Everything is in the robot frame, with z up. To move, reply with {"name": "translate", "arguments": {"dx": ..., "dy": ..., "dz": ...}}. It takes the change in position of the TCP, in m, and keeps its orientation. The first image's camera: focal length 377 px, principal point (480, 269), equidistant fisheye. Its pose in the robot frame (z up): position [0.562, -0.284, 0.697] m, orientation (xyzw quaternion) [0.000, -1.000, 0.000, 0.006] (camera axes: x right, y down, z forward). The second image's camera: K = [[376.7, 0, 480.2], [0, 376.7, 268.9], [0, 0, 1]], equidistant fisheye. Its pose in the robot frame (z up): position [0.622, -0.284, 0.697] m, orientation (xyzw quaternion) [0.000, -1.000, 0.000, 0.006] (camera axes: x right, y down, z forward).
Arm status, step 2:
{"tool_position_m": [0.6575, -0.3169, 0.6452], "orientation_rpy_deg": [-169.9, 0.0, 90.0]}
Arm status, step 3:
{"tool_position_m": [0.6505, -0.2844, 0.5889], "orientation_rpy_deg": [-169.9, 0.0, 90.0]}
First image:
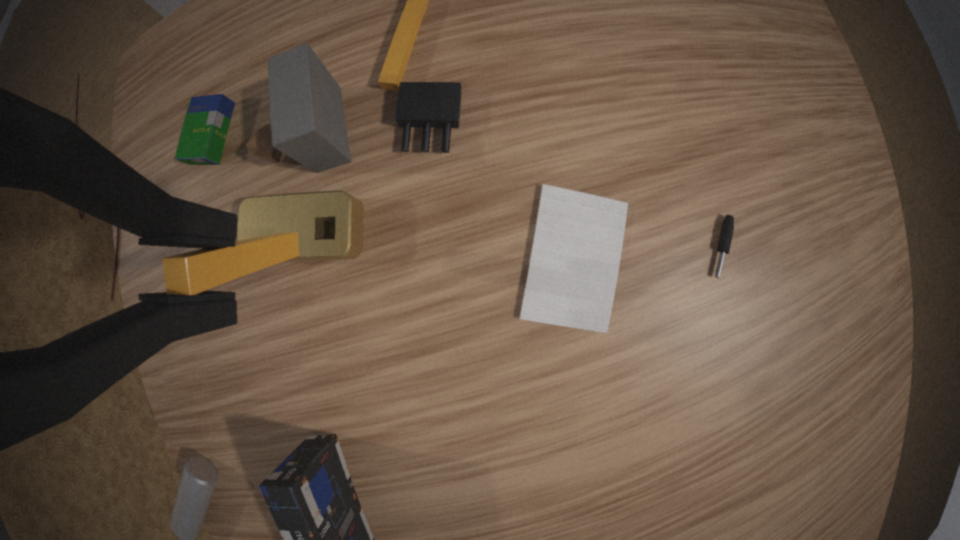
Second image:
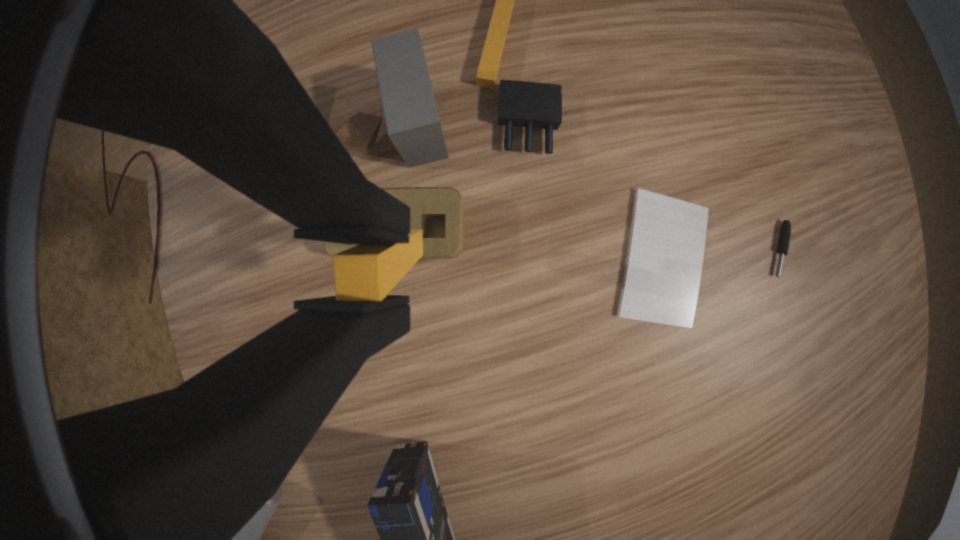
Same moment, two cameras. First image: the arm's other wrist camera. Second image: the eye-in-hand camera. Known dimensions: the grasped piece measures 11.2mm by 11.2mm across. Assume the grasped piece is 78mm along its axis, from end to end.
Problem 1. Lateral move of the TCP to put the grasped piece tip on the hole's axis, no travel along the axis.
{"name": "translate", "arguments": {"dx": -0.0067, "dy": -0.0105, "dz": 0.0000}}
